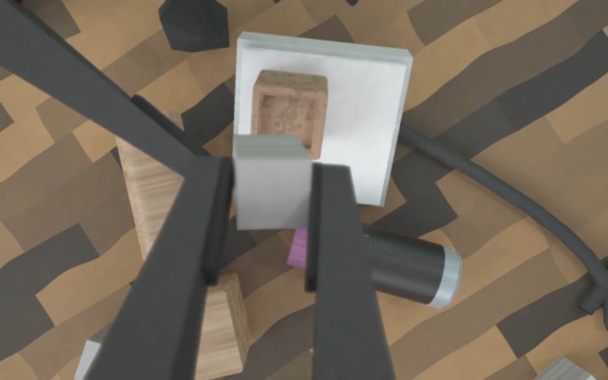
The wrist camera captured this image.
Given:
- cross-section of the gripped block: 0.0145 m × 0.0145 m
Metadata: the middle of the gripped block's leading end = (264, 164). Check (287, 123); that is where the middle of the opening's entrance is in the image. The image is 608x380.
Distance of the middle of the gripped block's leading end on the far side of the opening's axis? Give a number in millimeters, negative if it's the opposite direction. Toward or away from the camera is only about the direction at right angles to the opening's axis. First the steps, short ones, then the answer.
Leading end at (264, 164), opening at (287, 123)
Gap along the axis ≈ 43.7 mm
Pushed straight in, it lands at (278, 106)
Its miss has a component of 15.0 px closer to the camera
Scale that way ≈ 3.03 px/mm
Offset = 15.0 / 3.03 = 5.0 mm
Answer: -5.0

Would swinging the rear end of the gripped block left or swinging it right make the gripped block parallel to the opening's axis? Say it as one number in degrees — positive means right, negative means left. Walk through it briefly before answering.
Leading end at (264, 164)
20 mm back along its center line: (273, 194)
If it were straight, that would be at (254, 205)
The difference has a component of 16.7 px right
At about 5.03 px/mm, that's 16.7 / 5.03 = 3.3 mm
Its rear end leans asin(3.3 / 20) = 9° that way, so its leading end points left
Answer: -9

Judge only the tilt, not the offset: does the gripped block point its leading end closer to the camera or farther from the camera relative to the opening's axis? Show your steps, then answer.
Leading end at (264, 164)
20 mm back along its center line: (273, 194)
If it were straight, that would be at (254, 205)
The difference has a component of 13.7 px closer to the camera
At about 4.39 px/mm, that's 13.7 / 4.39 = 3.1 mm
Its rear end leans asin(3.1 / 20) = 9° that way, so its leading end points farther from the camera
Answer: farther

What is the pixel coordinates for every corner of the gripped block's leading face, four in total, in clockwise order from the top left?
(233, 134), (296, 134), (293, 192), (233, 193)

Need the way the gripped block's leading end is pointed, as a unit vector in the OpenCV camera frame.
[-0.16, -0.34, 0.92]
